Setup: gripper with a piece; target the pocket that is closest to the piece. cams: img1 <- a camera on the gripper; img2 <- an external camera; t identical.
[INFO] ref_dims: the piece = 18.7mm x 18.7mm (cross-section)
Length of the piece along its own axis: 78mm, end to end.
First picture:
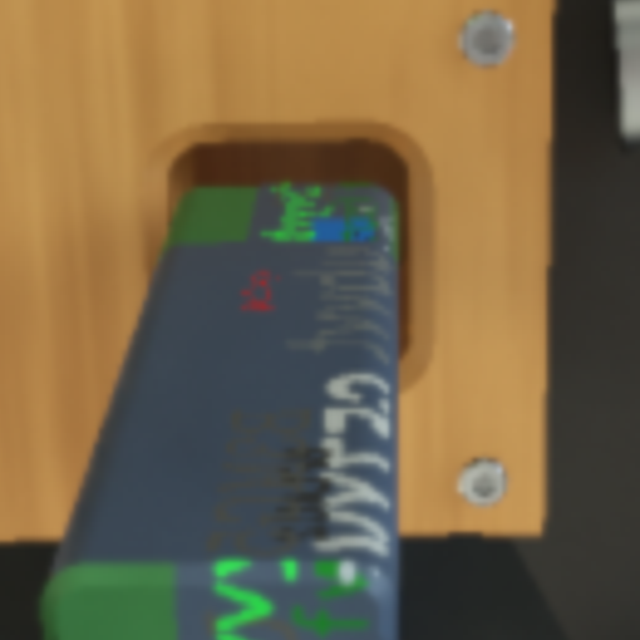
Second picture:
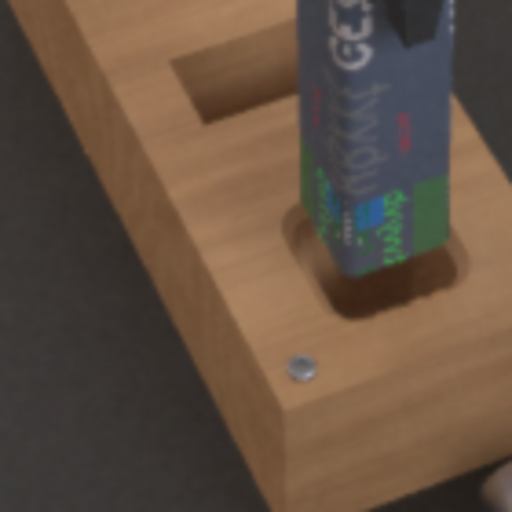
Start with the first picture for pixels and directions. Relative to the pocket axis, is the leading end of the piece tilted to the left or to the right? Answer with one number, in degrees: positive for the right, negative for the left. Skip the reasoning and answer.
0
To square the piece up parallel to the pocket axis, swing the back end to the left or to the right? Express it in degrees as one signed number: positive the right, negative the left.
0
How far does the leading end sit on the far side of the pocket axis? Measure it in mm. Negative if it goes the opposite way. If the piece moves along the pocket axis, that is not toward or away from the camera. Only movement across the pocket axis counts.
0.2
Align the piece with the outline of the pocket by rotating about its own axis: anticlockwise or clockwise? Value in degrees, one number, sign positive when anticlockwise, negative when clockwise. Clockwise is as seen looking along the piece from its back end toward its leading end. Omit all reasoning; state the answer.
0
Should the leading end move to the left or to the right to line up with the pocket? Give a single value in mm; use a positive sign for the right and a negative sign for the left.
-0.2
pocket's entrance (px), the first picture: (290, 267)
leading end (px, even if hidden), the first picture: (289, 290)
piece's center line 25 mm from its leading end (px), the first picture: (274, 391)
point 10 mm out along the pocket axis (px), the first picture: (285, 301)
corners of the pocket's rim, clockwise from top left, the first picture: (161, 148), (410, 143), (412, 380), (175, 384)
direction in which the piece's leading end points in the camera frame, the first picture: [0.03, -0.44, 0.90]
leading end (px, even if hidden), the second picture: (374, 220)
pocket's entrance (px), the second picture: (375, 245)
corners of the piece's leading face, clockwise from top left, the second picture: (302, 199), (399, 164), (447, 242), (348, 277)
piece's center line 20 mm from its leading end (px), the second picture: (374, 135)
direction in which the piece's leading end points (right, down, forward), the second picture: [0.05, 0.79, 0.62]
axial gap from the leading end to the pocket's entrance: 6.3 mm
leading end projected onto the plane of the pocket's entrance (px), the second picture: (374, 246)
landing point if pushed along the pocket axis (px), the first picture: (291, 269)
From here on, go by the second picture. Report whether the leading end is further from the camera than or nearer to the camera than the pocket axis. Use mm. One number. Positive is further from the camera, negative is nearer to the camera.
-0.2
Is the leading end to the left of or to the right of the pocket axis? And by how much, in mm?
left, 0.1 mm
